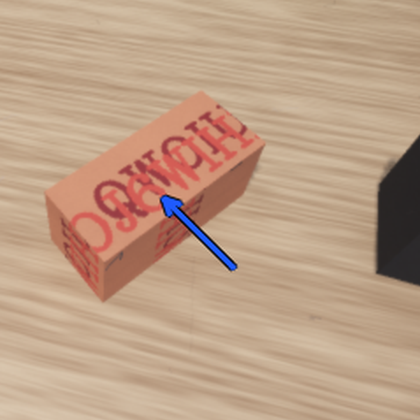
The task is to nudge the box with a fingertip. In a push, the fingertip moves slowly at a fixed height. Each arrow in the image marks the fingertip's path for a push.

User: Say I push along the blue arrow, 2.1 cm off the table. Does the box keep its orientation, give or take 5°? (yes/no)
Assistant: yes
